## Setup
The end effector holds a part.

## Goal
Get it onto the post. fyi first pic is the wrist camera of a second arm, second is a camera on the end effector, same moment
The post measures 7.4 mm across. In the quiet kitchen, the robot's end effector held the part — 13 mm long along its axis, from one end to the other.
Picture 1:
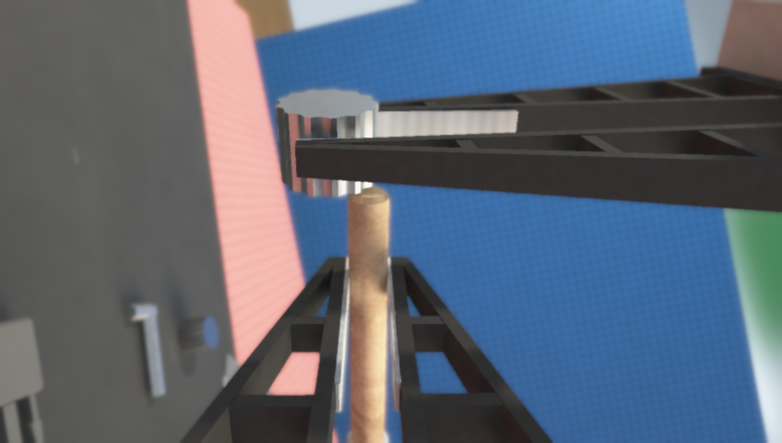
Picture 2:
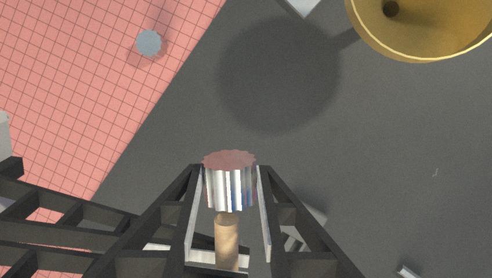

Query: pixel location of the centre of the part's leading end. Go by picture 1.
[329, 176]
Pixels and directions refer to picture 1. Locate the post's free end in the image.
[368, 191]
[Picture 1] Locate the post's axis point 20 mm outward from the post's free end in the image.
[369, 77]
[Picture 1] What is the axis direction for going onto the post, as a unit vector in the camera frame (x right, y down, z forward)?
[-0.02, 0.90, 0.43]
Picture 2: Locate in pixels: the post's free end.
[226, 216]
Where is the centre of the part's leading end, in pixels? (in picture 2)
[230, 198]
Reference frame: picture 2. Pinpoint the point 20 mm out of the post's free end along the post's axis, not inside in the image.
[225, 155]
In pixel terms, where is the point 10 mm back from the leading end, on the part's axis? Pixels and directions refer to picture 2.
[229, 169]
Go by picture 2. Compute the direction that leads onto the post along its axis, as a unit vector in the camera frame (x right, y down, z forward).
[-0.01, 0.94, 0.34]
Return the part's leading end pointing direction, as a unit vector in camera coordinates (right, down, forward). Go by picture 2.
[0.04, 0.94, 0.34]
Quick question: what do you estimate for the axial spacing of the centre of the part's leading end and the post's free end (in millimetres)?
2.5
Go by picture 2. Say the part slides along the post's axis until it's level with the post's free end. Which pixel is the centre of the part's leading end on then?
[231, 204]
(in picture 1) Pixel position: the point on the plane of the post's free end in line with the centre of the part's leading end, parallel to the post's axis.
[329, 189]
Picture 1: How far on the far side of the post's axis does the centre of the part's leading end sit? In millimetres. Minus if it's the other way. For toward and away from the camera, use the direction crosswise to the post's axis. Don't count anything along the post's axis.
1.0
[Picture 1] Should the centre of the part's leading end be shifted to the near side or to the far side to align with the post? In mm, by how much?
1.0 mm to the near side
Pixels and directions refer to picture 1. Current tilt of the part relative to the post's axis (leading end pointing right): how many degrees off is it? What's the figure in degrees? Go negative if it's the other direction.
0
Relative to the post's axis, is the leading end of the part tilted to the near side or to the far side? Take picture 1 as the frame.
Far side
